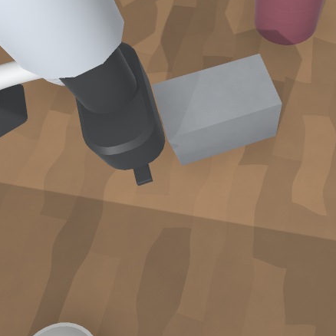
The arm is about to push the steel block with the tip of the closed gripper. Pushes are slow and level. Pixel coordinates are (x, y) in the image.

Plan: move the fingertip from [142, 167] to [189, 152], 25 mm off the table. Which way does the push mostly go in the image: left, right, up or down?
right

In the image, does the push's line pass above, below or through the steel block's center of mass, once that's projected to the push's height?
Below it

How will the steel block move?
It slides, and turns counterclockwise by about 5° (seen from above).
